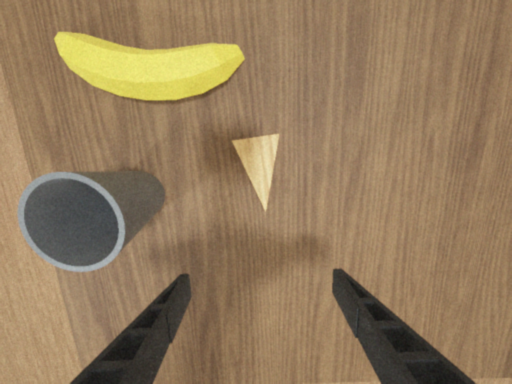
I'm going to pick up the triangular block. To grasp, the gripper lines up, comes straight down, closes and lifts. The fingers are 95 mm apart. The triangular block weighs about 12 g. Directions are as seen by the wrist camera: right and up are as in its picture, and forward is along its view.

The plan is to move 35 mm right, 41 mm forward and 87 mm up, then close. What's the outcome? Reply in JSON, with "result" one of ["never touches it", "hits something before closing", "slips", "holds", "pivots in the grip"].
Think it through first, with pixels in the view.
Open fingertips: [246, 163] and [356, 159]
Their height above the table: 11 mm
Way in: a finger hits the triangular block at [245, 169].
Answer: {"result": "hits something before closing"}

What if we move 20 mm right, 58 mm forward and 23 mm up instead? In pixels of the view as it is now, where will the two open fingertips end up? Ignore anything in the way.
[230, 234] and [331, 230]

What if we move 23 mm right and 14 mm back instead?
[221, 295] and [379, 290]

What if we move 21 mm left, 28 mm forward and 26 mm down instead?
[174, 302] and [293, 298]

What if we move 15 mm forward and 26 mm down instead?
[196, 311] and [324, 307]
